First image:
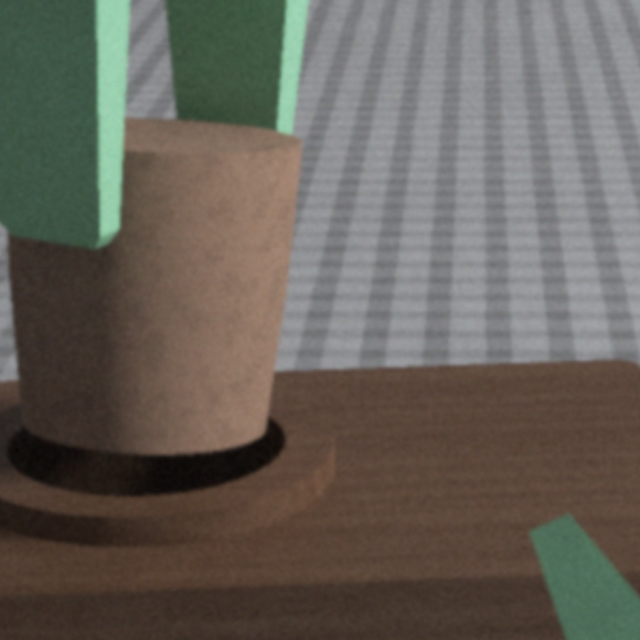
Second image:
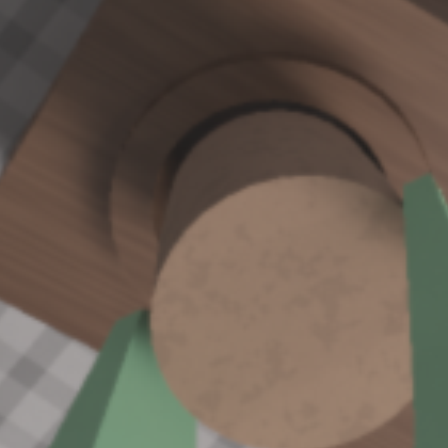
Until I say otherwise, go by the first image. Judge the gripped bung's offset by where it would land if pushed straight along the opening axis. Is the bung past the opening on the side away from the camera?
Yes
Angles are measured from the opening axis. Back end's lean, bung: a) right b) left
a
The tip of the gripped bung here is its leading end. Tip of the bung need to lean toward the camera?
No
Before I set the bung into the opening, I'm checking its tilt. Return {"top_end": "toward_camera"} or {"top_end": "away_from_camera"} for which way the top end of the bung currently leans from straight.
{"top_end": "away_from_camera"}
